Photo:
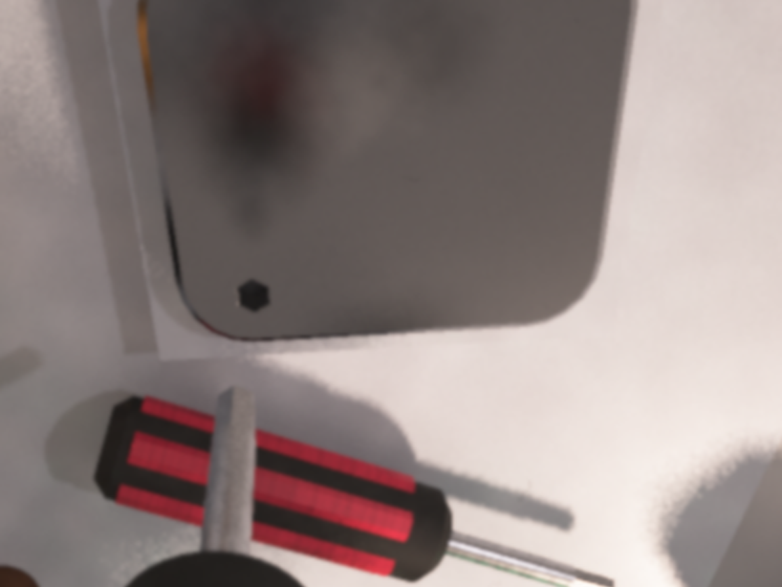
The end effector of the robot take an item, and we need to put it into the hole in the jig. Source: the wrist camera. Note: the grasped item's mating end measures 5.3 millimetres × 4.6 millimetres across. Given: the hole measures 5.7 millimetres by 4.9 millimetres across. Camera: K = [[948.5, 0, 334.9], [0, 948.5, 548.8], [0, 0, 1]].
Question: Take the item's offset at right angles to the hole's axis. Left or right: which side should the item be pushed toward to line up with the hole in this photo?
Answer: right
